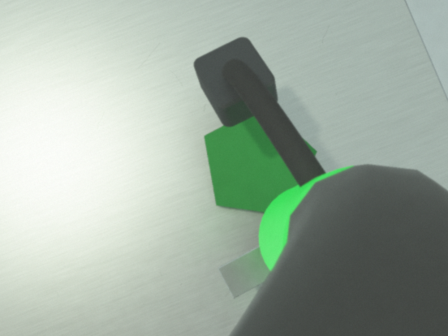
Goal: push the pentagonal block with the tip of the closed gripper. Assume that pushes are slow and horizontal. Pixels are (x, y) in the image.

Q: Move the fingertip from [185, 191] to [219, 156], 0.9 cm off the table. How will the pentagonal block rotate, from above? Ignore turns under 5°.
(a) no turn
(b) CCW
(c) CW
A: c
